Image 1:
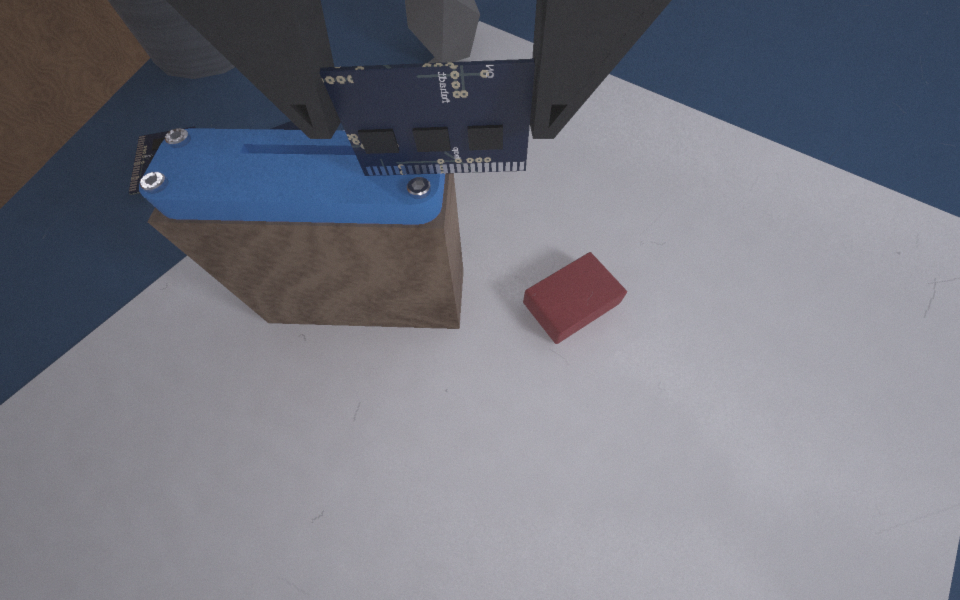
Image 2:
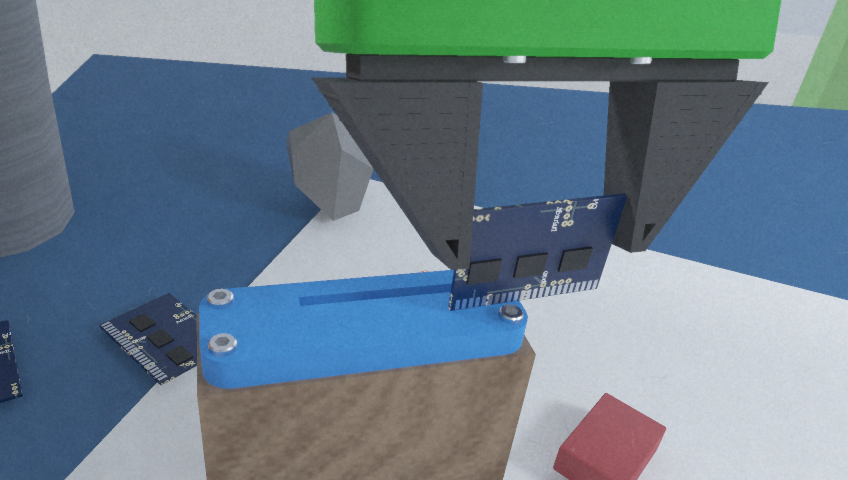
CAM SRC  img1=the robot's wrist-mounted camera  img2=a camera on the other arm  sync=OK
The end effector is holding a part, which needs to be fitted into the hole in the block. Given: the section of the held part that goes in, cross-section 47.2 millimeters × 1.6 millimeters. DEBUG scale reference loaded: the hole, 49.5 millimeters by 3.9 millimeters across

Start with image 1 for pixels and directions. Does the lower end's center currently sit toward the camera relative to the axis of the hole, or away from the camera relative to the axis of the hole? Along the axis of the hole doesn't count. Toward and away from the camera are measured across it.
Toward

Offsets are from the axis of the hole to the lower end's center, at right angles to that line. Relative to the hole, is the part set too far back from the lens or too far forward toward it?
Too far forward toward the lens, 22.4 mm.

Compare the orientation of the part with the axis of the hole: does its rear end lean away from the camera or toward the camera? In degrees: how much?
Toward, 3°

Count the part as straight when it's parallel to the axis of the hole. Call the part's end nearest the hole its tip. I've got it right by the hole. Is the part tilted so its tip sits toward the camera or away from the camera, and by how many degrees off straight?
Tip away from the camera, 3°

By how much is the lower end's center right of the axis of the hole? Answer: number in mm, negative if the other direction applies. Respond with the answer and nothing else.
+33.6

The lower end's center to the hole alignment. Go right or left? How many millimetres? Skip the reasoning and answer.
Left, 33.6 mm

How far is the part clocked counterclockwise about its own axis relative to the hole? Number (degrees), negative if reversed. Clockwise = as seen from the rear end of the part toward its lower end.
+2

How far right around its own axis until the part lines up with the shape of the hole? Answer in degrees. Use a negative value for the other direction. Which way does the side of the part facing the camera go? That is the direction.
-2

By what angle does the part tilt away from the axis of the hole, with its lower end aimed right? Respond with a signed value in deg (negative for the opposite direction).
+2

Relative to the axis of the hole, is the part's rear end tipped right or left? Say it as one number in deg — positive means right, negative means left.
-2
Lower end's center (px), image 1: (444, 171)
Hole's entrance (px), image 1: (320, 149)
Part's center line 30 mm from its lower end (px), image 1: (428, 79)
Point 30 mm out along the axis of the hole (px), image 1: (274, 52)
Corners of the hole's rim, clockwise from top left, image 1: (243, 144), (400, 146), (399, 155), (239, 153)
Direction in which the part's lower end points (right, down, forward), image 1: [0.04, 0.40, 0.91]
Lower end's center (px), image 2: (524, 298)
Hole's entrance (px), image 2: (386, 293)
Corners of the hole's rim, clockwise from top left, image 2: (298, 297), (465, 282), (469, 290), (300, 306)
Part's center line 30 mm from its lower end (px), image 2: (545, 213)
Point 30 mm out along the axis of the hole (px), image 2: (394, 203)
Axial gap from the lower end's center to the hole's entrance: 0.8 mm
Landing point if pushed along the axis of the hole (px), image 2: (524, 300)
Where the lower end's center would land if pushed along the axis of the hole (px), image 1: (445, 173)
